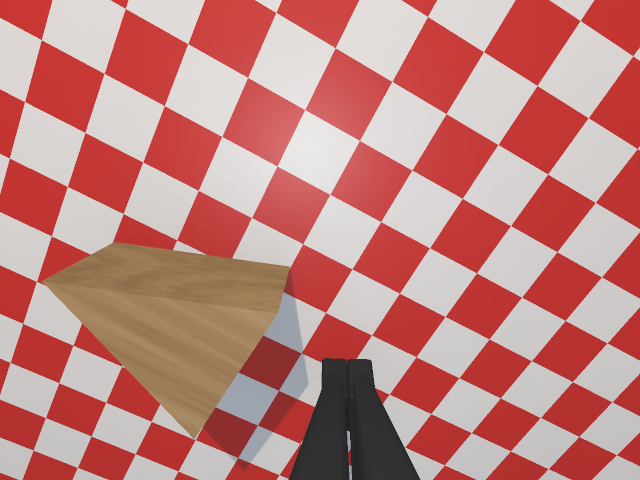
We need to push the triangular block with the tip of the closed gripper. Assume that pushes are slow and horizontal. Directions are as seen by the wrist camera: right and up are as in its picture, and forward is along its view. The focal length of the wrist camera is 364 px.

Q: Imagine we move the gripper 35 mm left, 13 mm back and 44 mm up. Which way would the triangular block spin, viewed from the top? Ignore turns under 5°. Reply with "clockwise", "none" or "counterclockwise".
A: counterclockwise
